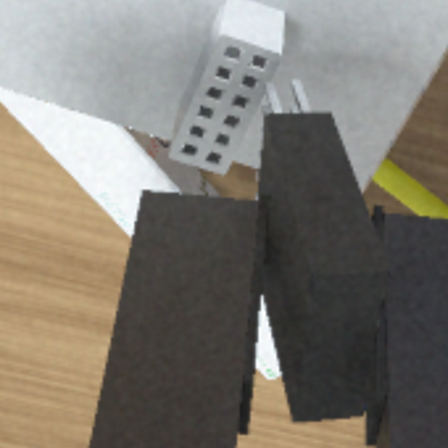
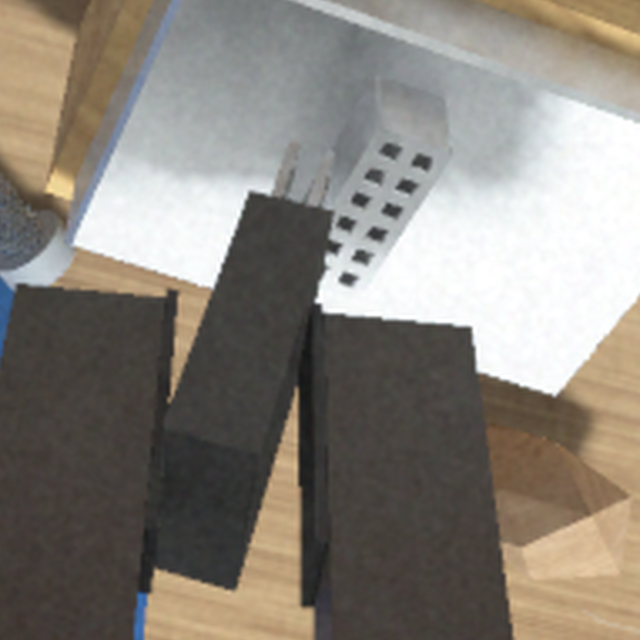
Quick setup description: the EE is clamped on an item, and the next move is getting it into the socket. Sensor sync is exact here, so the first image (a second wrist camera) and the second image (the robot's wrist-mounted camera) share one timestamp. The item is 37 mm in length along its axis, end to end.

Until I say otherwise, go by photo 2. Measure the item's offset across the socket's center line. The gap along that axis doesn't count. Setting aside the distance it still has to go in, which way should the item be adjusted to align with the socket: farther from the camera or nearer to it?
Farther
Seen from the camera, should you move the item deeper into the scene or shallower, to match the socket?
Deeper
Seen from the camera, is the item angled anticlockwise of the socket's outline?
Yes
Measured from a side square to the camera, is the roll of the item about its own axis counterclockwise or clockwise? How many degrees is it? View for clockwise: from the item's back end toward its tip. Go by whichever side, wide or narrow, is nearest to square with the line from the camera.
counterclockwise, 6°
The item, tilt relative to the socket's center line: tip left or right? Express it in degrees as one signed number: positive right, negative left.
13
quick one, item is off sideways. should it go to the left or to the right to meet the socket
to the right
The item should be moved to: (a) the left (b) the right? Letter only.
b
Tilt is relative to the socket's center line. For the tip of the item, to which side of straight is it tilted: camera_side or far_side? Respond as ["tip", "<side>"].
["tip", "camera_side"]
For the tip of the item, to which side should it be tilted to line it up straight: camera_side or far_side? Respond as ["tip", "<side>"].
["tip", "far_side"]
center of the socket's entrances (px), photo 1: (223, 108)
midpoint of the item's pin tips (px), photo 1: (276, 141)
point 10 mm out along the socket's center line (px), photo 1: (216, 159)
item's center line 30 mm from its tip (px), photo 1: (325, 303)
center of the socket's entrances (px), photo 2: (368, 218)
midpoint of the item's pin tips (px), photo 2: (301, 212)
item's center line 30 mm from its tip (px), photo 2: (223, 447)
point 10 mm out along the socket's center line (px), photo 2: (372, 285)
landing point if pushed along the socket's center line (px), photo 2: (301, 194)
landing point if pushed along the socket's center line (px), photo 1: (277, 127)
